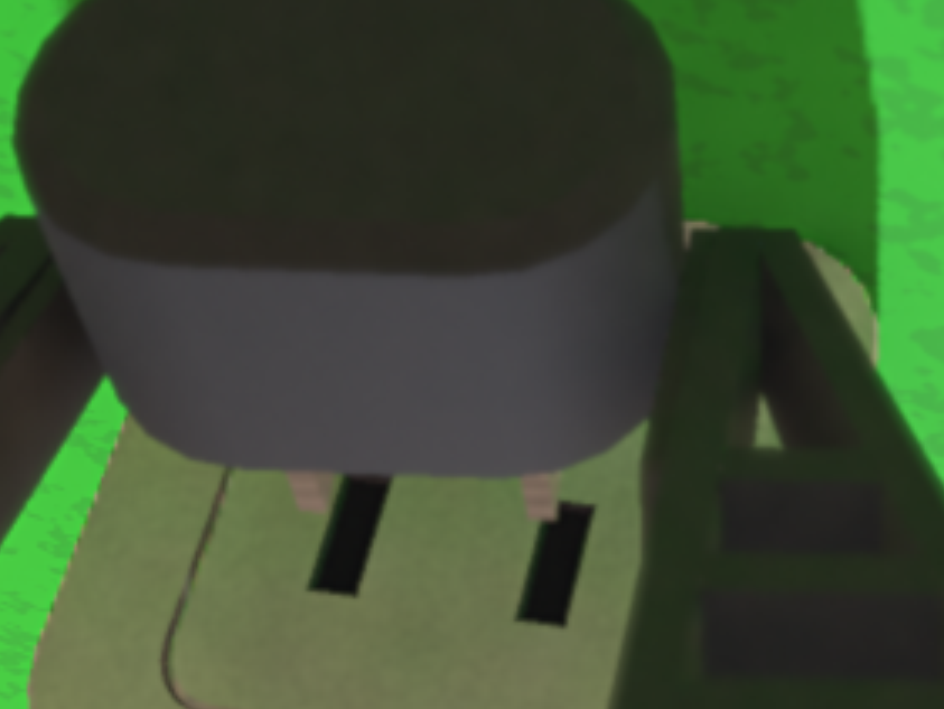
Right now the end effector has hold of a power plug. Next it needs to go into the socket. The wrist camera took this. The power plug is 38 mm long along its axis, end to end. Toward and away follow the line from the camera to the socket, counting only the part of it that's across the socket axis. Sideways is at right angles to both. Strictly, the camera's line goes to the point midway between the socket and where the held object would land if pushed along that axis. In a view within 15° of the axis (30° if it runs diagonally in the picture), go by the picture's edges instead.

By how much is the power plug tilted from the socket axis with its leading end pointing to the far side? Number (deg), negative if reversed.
1
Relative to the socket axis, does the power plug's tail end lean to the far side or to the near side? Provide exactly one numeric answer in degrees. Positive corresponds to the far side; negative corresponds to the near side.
-1
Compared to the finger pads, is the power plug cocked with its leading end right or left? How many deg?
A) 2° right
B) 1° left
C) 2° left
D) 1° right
C
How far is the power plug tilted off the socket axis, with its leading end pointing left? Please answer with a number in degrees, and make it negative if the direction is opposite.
1
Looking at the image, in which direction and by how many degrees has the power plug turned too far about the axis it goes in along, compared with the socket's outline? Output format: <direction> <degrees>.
counterclockwise 7
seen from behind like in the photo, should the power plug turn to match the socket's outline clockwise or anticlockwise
clockwise
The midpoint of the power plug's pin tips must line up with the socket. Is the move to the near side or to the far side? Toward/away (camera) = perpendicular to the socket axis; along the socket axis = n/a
far side
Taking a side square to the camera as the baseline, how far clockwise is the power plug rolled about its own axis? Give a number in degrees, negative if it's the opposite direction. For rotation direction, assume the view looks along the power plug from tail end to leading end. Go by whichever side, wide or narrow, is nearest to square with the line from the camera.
20
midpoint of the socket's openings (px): (452, 547)
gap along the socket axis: 11.7 mm
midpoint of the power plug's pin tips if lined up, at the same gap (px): (427, 456)
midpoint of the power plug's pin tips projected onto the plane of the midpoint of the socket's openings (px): (461, 556)
